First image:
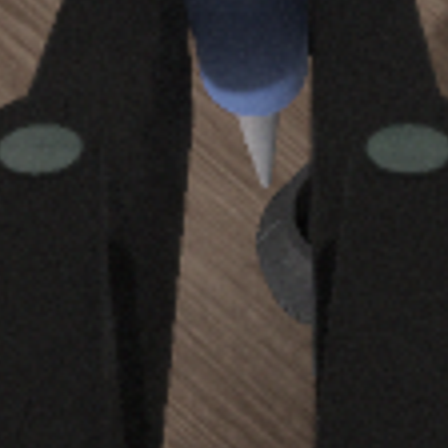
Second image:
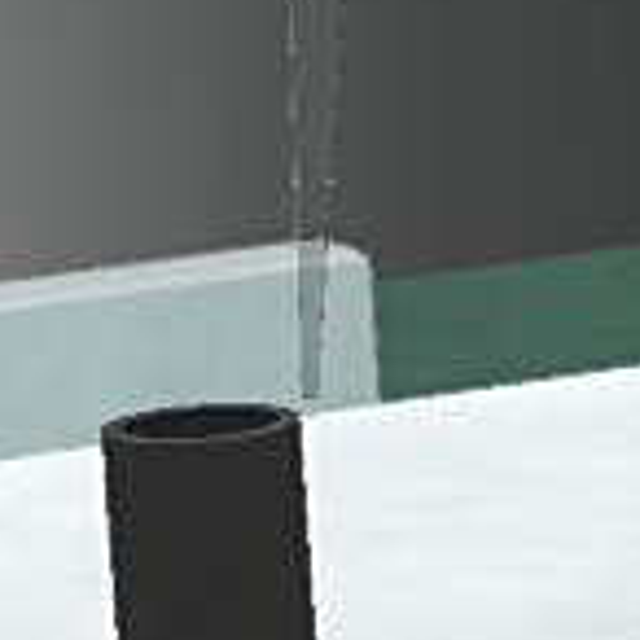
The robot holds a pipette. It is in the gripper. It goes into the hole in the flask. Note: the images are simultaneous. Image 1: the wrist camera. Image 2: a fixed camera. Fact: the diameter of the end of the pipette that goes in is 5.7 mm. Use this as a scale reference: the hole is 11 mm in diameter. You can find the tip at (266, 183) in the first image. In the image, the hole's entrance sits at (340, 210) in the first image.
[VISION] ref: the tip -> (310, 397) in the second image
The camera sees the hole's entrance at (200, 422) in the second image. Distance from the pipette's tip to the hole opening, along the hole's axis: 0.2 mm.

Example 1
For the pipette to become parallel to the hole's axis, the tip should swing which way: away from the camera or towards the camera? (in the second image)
towards
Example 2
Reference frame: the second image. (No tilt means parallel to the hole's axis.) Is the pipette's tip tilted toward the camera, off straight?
No.
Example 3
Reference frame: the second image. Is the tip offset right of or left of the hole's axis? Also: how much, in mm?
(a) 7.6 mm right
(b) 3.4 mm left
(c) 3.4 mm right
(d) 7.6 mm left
a
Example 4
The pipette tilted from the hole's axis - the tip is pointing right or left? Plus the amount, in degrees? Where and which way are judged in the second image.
left, 5°
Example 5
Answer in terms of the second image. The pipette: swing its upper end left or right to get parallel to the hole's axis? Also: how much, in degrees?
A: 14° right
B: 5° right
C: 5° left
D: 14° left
C
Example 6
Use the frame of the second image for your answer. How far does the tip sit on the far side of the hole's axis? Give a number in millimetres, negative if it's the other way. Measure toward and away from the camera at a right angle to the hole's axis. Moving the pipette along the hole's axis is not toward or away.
5.2
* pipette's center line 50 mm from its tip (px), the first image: (254, 64)
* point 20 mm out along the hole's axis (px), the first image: (344, 193)
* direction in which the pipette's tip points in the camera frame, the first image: [0.00, 0.39, 0.92]
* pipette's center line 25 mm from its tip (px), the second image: (315, 42)
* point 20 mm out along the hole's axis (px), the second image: (179, 134)
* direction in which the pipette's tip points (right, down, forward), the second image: [-0.01, 0.98, 0.21]
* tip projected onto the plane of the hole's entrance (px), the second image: (310, 400)
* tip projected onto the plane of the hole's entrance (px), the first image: (266, 183)
